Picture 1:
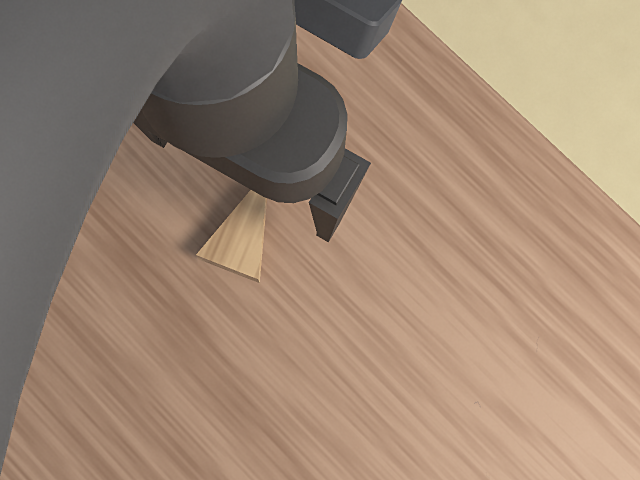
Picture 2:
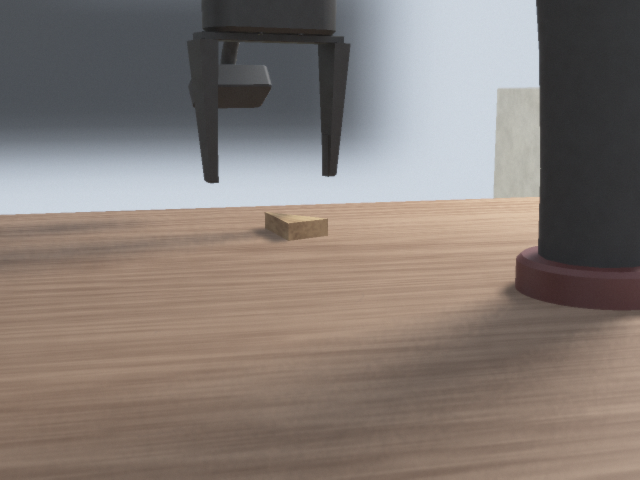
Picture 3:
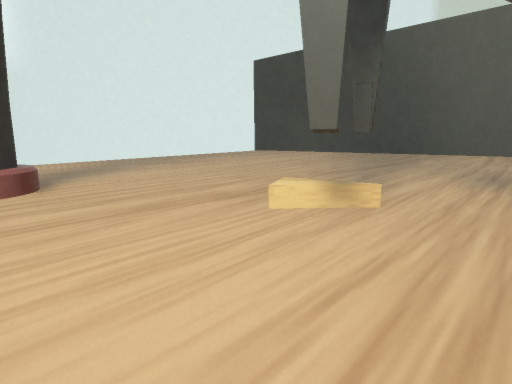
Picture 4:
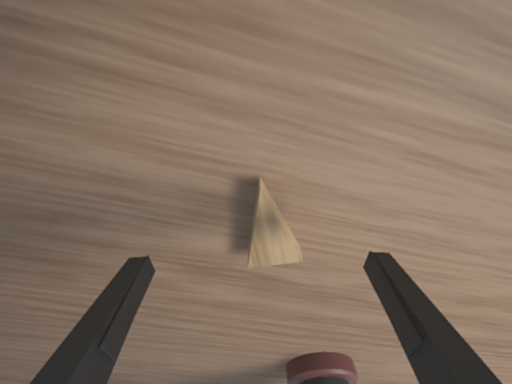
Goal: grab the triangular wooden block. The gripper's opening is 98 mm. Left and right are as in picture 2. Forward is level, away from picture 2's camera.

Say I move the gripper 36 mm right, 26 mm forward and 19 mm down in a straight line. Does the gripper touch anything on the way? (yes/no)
no
